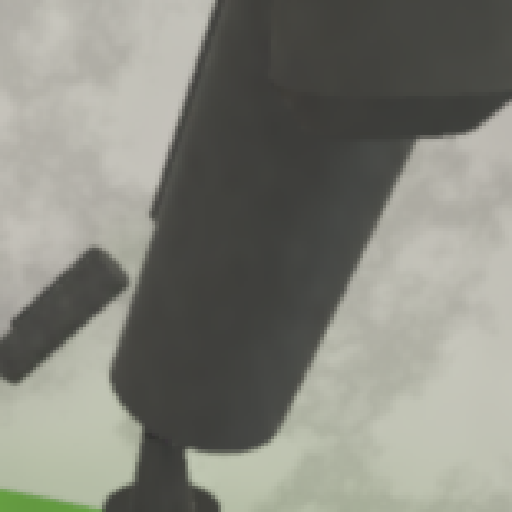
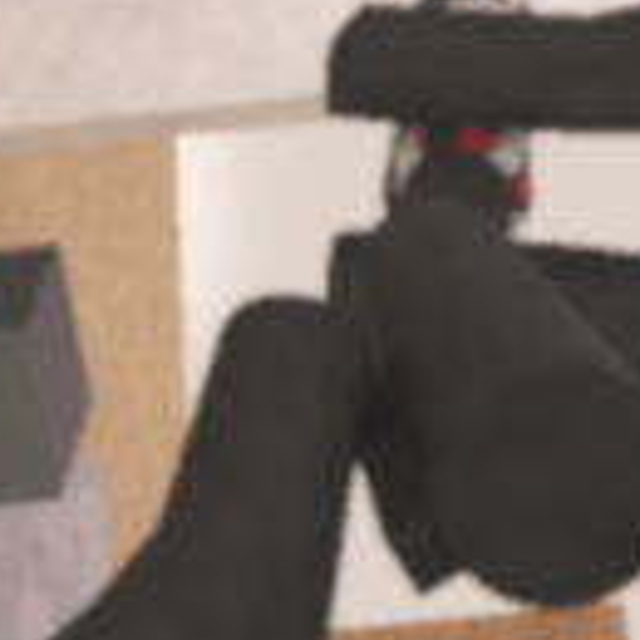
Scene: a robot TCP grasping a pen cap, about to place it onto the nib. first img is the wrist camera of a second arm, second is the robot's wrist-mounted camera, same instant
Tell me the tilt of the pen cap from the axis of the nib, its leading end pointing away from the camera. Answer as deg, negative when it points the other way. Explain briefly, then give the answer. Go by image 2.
Leading end at x=432, y=282
30 mm back along its center line: x=533, y=441
If it were straight, that would be at x=398, y=598
The difference has a component of 146.3 px closer to the camera
At about 17.29 px/mm, that's 146.3 / 17.29 = 8.5 mm
Its rear end leans asin(8.5 / 30) = 16° that way, so its leading end points farther from the camera
So: 16
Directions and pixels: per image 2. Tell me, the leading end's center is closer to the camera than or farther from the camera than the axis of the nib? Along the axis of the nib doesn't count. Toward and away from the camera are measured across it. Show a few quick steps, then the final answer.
Image 2: leading end at x=432, y=282, nib at x=448, y=296
Image 1: leading end at x=195, y=396, nib at x=162, y=430
Let g be the gap along the axis, d the offset away from image 2's camera, and s the offset to the right in image 2
s ≈ -1.1 mm
In image 2 it looks -0.8 mm out along the axis: 0.5 g + 0.86 d + 0.01 s = -0.8
In image 1 it looks 2.1 mm out along the axis: 0.88 g + 0.02 d - 0.47 s = 2.1
Solving: g = 1.8 mm, d = -2.0 mm
So: closer
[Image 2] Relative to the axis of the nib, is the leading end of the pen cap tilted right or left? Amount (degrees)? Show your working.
Leading end at x=432, y=282
30 mm back along its center line: x=533, y=441
If it were straight, that would be at x=398, y=598
The difference has a component of 117.0 px right
At about 21.68 px/mm, that's 117.0 / 21.68 = 5.4 mm
Its rear end leans asin(5.4 / 30) = 10° that way, so its leading end points left
So: 10 deg left
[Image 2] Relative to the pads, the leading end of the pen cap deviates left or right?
left
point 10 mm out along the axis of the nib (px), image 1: x=163, y=271
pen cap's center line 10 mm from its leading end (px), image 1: x=250, y=254
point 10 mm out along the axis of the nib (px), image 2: x=441, y=380
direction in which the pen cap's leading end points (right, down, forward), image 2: [-0.13, -0.22, 0.97]
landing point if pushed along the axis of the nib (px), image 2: x=433, y=268
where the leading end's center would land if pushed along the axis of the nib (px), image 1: x=194, y=423
